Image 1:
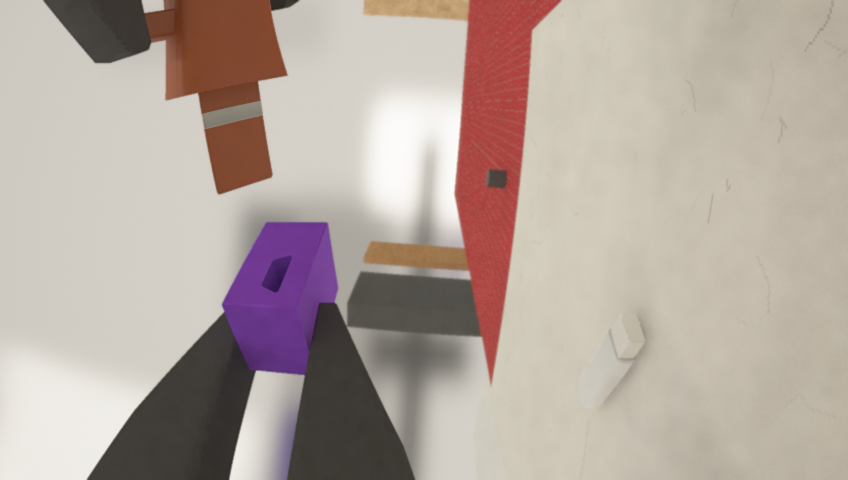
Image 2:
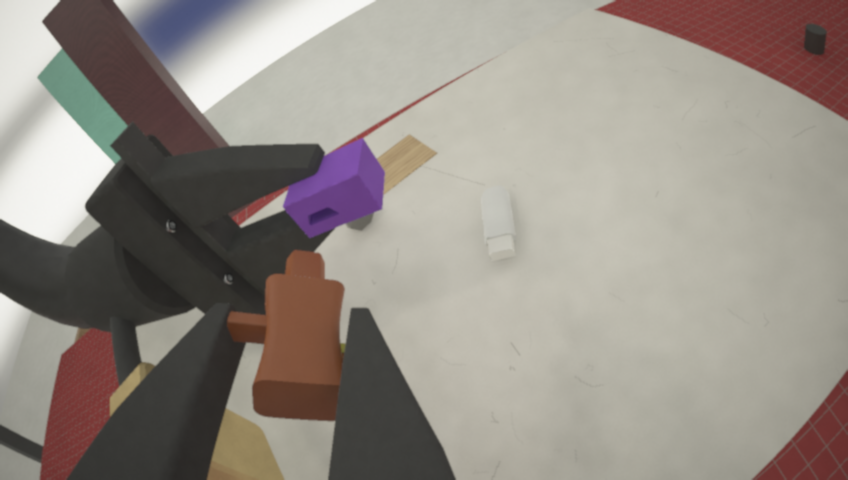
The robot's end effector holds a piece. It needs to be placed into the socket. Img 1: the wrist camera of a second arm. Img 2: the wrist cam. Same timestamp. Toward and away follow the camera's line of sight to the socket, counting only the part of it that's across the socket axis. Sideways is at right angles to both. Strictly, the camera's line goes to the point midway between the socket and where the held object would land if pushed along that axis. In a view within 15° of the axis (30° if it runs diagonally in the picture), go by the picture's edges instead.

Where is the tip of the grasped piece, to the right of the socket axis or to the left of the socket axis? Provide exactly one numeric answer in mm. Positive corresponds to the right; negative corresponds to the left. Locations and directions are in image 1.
-2.1
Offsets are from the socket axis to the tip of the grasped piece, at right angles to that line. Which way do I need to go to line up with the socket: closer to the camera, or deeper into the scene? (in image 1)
Closer to the camera.
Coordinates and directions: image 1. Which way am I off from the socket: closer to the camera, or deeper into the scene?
Deeper into the scene.
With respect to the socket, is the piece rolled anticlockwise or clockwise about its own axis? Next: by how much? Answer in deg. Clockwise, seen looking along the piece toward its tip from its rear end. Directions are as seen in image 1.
Clockwise, 41 degrees
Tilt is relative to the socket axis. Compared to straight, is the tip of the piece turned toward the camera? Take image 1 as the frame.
Yes
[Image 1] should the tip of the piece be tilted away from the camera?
yes
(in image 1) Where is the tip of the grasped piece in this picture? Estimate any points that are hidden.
[242, 184]
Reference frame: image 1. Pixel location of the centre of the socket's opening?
[276, 272]
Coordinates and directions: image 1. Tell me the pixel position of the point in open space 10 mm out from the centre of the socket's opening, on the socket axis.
[265, 229]
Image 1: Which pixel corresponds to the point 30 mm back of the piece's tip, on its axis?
[216, 9]
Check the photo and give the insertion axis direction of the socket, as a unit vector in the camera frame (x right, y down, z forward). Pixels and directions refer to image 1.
[0.00, 0.81, 0.58]
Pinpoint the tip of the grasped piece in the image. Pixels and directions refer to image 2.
[306, 256]
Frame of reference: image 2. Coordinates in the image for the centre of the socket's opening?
[321, 215]
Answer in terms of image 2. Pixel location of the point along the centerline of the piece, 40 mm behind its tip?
[301, 373]
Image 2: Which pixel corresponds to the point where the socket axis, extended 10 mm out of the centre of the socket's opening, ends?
[316, 238]
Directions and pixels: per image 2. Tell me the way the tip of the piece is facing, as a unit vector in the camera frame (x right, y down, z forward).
[-0.18, -0.57, 0.80]
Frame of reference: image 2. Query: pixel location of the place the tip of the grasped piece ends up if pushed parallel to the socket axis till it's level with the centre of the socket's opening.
[317, 210]
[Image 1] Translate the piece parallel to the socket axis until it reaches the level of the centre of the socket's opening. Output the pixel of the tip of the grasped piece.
[265, 272]
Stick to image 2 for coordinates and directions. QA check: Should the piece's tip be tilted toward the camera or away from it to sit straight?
The tip should be tilted 11° toward the camera.
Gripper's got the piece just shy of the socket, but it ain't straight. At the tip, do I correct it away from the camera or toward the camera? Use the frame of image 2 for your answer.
Toward
